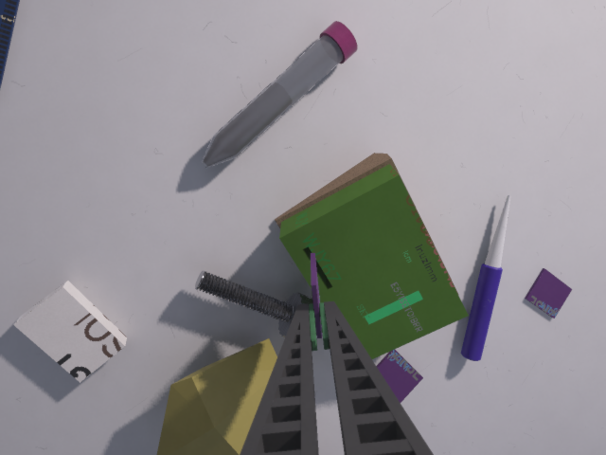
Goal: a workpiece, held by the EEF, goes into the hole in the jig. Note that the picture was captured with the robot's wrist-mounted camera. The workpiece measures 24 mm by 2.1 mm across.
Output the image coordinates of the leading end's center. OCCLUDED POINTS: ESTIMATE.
(315, 276)

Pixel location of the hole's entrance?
(317, 268)

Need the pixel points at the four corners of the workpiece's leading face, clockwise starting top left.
(310, 253), (315, 252), (319, 299), (315, 299)

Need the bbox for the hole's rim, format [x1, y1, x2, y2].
[302, 246, 332, 289]

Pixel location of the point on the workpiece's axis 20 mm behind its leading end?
(316, 297)

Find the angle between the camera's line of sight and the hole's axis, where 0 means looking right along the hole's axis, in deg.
27.1 degrees

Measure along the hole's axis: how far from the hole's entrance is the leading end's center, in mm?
8.9 mm

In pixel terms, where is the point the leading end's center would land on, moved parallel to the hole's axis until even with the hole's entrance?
(314, 268)

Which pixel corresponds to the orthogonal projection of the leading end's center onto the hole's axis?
(318, 277)

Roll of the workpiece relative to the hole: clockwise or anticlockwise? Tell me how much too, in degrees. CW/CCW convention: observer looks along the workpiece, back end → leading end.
Clockwise, 23.6 degrees

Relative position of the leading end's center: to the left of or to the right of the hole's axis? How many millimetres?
Left, 1.6 mm

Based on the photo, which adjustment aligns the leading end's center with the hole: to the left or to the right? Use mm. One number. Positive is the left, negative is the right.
-1.6

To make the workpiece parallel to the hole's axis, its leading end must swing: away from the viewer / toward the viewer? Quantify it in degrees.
Toward, 2.4 degrees

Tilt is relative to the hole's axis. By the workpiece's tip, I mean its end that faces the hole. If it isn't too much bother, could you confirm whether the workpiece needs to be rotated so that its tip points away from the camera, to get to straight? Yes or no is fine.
No

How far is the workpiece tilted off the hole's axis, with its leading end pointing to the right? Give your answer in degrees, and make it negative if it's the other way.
0.6
